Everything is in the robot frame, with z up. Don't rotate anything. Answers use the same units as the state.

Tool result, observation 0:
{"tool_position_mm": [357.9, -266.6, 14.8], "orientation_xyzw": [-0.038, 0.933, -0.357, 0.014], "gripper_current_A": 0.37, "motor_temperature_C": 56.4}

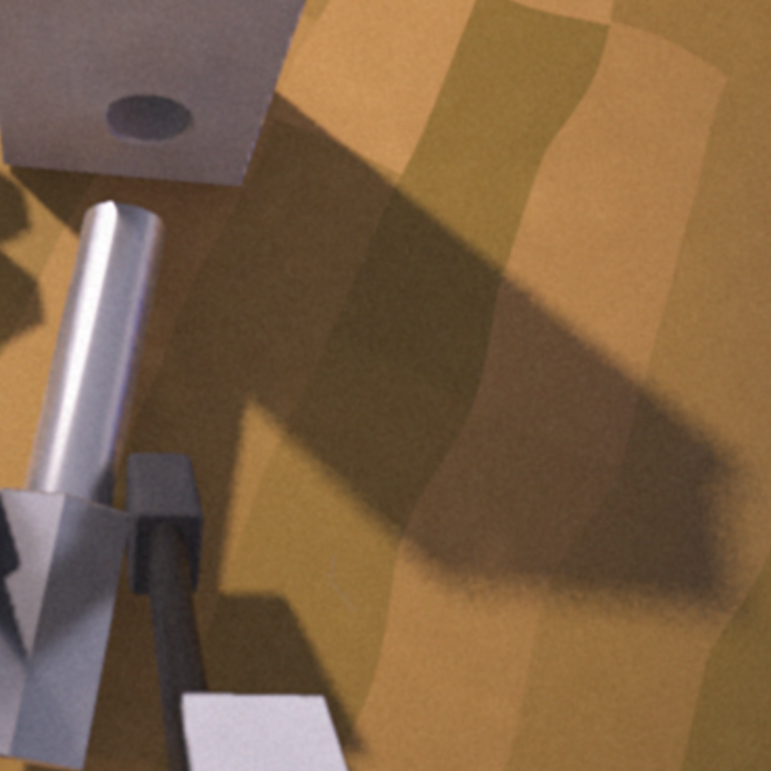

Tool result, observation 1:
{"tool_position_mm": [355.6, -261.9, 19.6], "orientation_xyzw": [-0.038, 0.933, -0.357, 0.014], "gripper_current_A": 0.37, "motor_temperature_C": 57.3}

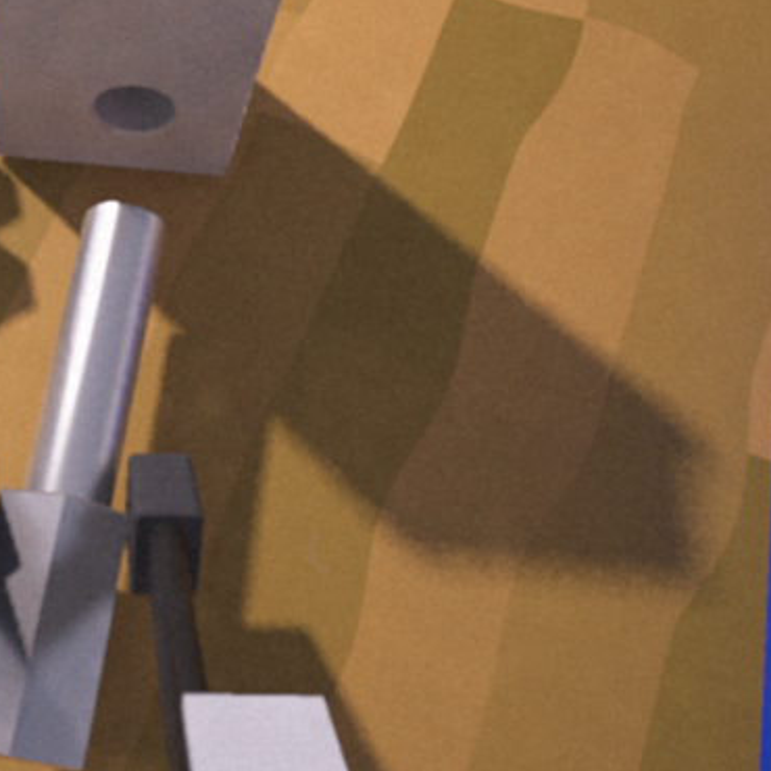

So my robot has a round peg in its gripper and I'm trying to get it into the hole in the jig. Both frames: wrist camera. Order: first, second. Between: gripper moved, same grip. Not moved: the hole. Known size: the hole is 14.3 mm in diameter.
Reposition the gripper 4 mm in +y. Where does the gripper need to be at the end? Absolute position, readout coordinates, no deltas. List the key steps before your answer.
Now at [355.6, -261.9, 19.6]
Move by [0.0, 4.0, 0.0]
x: 355.6 + 0.0 = 355.6
y: -261.9 + 4.0 = -257.9
z: 19.6 + 0.0 = 19.6
Answer: [355.6, -257.9, 19.6]

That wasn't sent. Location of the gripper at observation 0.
[357.9, -266.6, 14.8]
